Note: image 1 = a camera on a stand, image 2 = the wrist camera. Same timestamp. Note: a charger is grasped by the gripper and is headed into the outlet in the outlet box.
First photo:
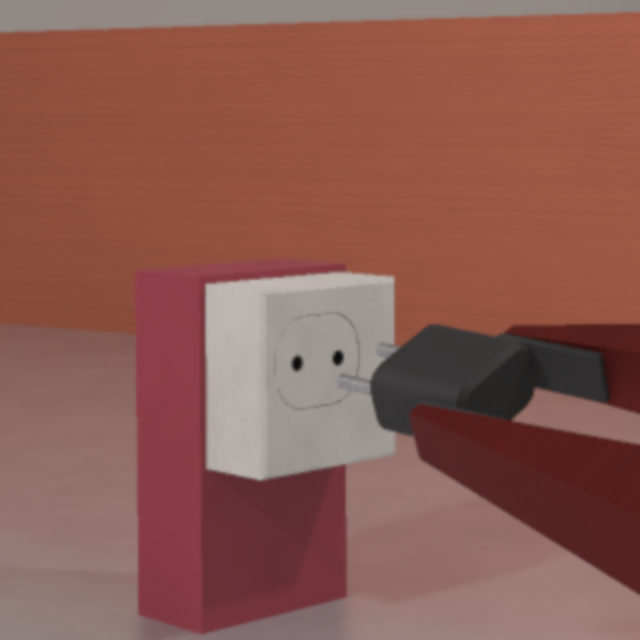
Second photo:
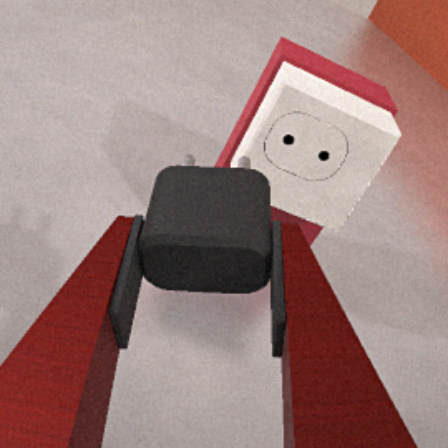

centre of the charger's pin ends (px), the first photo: [360, 364]
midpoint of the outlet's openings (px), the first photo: [317, 360]
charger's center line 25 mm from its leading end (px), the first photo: [425, 379]
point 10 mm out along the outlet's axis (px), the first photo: [338, 363]
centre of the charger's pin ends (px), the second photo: [216, 159]
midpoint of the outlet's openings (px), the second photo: [306, 148]
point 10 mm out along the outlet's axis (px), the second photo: [307, 157]
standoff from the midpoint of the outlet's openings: 63.5 mm
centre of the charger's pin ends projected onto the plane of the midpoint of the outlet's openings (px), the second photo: [232, 94]
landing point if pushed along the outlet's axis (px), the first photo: [221, 345]

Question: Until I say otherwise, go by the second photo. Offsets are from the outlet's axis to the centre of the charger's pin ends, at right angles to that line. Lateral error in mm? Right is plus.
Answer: -35.5 mm

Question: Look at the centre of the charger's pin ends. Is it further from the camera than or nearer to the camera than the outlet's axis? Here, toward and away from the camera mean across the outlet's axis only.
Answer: nearer

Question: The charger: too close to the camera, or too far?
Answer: Too close

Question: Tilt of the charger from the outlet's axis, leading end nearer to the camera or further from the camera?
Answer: nearer

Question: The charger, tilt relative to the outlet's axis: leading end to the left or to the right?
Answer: left

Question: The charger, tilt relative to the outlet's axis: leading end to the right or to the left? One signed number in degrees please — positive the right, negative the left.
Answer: -2.6

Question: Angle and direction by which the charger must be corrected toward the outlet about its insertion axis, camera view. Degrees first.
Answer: 23.6° clockwise

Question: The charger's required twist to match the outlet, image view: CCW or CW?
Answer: CW
